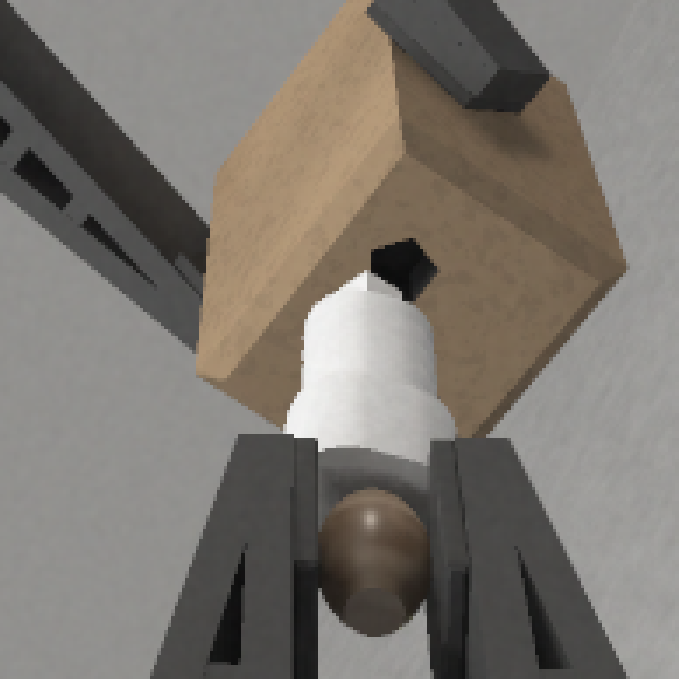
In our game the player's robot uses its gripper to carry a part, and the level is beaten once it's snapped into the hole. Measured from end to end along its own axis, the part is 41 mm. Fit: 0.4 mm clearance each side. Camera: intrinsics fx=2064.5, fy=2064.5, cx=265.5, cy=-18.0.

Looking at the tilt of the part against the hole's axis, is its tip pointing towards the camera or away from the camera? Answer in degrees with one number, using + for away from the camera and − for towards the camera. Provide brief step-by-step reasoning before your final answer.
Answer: If it were straight, the part would be seen about 27° from end-on
It's seen about 29° from end-on
Its rear end leans 29 - 27 = 2° away from the camera, so its tip points towards the camera
So: -2

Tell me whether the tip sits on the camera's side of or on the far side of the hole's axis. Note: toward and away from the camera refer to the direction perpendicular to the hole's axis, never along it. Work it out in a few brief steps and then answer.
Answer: Tip at (368, 300), hole at (401, 270)
Gap along the axis ≈ 15.7 mm
Pushed straight in, it lands at (363, 221)
Its miss has a component of 51.9 px towards the camera
Scale that way ≈ 10.01 px/mm
Offset = 51.9 / 10.01 = 5.2 mm
So: camera's side

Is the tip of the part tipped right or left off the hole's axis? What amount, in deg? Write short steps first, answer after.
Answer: Tip at (368, 300)
30 mm back along its center line: (372, 511)
If it were straight, that would be at (381, 497)
The difference has a component of 9.8 px left
At about 14.35 px/mm, that's 9.8 / 14.35 = 0.7 mm
Its rear end leans asin(0.7 / 30) = 1° that way, so its tip points right
So: 1° right

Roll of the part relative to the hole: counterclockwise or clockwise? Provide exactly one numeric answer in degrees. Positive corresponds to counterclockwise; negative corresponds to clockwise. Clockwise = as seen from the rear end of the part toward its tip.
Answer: 19

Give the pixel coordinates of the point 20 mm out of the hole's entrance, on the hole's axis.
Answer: (412, 378)

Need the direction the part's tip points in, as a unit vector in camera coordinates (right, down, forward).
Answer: [0.04, -0.35, 0.94]

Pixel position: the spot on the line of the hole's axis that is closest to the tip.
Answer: (409, 353)
